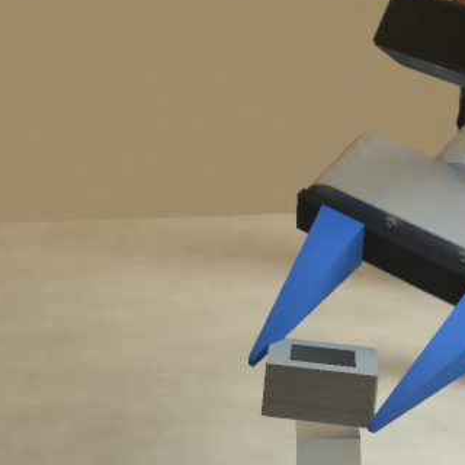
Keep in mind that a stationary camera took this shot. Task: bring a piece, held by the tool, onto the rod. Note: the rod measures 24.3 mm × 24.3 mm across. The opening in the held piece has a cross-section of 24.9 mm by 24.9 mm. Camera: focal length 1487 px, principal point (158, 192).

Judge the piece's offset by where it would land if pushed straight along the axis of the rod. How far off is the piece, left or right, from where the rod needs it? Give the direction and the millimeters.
3.7 mm left
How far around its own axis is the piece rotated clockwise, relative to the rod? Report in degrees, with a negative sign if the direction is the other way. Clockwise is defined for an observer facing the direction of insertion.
+2
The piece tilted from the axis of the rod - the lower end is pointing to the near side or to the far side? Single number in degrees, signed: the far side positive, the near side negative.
-1
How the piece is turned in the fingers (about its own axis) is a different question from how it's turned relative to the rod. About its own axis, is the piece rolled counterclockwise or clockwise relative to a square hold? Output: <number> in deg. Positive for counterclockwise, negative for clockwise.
+26
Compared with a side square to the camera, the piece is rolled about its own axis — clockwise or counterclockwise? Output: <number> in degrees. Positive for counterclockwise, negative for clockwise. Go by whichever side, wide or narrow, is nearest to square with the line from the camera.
+1
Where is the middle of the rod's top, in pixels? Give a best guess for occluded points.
(327, 428)
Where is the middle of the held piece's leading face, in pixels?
(317, 406)
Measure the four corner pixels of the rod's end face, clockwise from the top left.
(295, 418), (357, 418), (360, 438), (296, 438)
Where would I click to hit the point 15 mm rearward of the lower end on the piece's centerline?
(321, 368)
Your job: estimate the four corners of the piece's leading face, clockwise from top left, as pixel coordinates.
(265, 385), (370, 397), (373, 429), (260, 415)
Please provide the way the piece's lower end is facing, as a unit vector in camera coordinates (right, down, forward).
[-0.09, 0.98, 0.16]
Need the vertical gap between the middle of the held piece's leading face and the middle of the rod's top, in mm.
9.8
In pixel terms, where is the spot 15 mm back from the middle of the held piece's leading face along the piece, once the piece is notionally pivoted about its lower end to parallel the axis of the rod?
(316, 368)
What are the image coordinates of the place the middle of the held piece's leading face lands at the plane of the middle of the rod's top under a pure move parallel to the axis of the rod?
(317, 430)
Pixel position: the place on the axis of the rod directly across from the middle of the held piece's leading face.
(327, 404)
